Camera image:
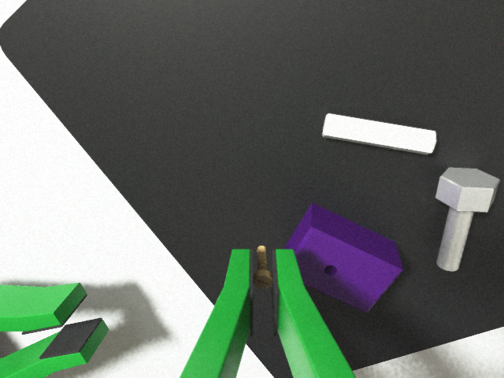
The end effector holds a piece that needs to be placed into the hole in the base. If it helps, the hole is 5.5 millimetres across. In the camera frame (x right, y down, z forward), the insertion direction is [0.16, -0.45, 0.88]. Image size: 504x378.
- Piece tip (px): (261, 249)
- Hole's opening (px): (330, 270)
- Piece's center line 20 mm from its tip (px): (262, 281)
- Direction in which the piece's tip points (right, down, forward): [0.00, -0.50, 0.87]
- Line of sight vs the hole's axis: 38°
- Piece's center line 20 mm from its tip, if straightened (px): (254, 279)
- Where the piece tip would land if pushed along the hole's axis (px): (262, 245)
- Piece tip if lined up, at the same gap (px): (330, 274)

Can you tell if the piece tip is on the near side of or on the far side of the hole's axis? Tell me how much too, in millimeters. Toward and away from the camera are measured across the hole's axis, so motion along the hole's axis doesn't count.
Near side, 9 mm

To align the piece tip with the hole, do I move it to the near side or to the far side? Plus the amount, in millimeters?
Far side, 9 mm

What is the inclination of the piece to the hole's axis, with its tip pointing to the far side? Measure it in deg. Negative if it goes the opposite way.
-3

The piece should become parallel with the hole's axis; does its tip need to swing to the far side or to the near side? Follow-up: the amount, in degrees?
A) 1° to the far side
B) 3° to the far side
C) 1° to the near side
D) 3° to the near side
B

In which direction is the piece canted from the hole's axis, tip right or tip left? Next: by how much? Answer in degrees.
Left, 9°

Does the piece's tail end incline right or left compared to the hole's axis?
Right
